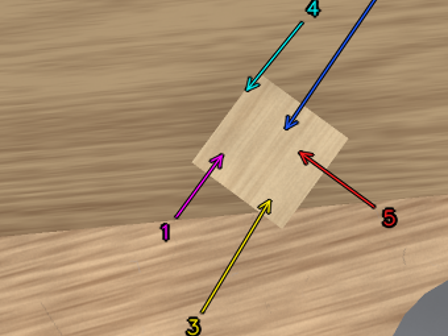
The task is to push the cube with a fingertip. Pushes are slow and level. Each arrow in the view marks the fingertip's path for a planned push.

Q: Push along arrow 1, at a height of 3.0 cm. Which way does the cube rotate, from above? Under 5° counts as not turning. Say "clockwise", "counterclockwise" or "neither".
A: clockwise
